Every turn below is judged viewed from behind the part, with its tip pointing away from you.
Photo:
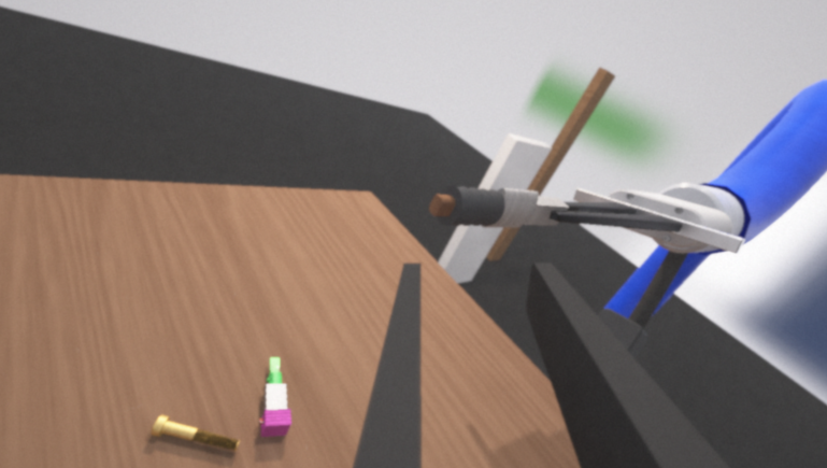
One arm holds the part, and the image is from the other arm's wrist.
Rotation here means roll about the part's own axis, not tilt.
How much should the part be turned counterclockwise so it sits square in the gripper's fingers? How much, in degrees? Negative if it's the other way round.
-18
